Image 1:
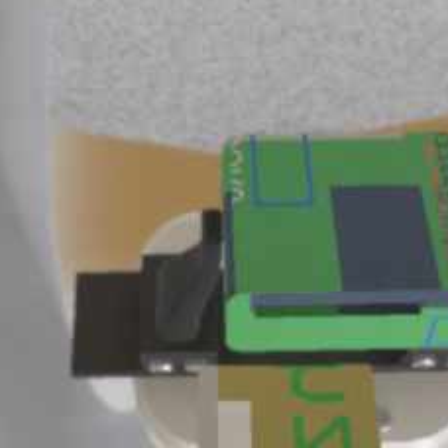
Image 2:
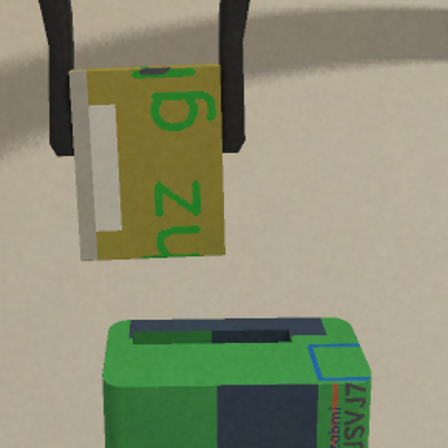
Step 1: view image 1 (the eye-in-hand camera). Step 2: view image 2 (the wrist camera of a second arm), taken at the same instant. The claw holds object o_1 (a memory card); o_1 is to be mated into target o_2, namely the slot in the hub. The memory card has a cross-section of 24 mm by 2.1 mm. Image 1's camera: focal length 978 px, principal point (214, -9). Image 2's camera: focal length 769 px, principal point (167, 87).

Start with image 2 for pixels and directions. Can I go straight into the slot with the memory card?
No. Tilt the memory card's rear end 3° toward the viewer, pivoting on its leading end. Shift the memory card 10 mm to the right and 6 mm toward the viewer. Then guide it straight in.
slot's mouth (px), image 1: (338, 310)
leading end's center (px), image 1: (284, 368)
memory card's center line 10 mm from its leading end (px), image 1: (288, 439)
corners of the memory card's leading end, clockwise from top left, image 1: (198, 365), (370, 364), (369, 372), (198, 372)
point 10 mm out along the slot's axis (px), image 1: (346, 374)
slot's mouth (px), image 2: (211, 337)
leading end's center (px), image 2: (153, 256)
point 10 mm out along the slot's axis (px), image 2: (211, 280)
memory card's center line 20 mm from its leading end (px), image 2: (147, 139)
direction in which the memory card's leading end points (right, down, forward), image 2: [0.04, 0.98, 0.17]
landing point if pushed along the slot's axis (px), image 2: (154, 319)
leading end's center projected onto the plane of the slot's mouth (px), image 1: (278, 292)

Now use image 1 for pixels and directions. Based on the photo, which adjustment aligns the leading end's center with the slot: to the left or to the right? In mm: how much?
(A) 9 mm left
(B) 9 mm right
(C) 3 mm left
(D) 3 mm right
B

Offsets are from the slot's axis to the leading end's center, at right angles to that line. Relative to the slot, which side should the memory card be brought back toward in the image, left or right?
Right
